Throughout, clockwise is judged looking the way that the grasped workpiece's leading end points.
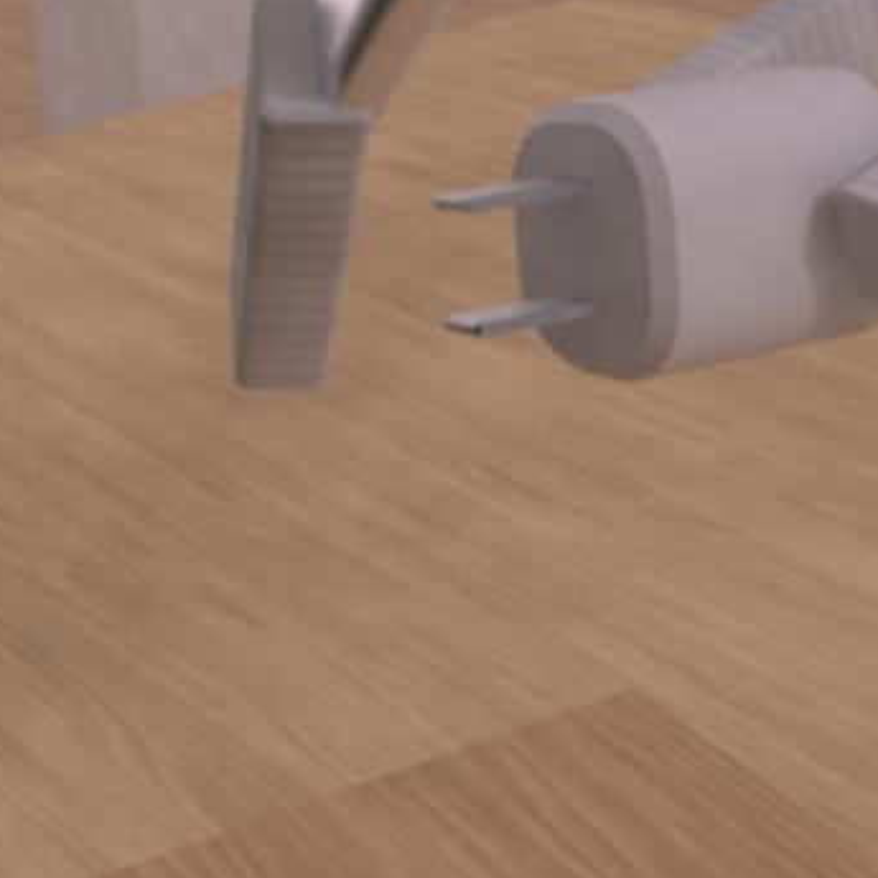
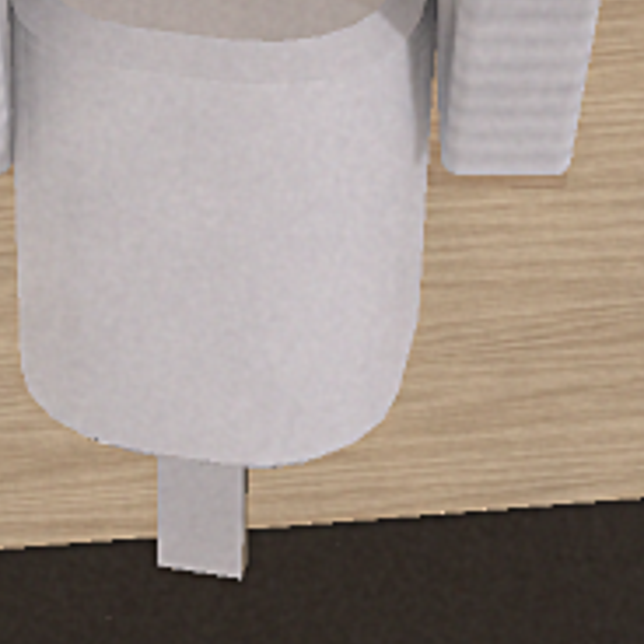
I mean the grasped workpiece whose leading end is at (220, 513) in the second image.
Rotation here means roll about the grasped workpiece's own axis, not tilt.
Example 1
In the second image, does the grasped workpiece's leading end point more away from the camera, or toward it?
away
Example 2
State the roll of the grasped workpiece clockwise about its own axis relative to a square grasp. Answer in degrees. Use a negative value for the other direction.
+13
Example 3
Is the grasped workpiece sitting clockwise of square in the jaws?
yes
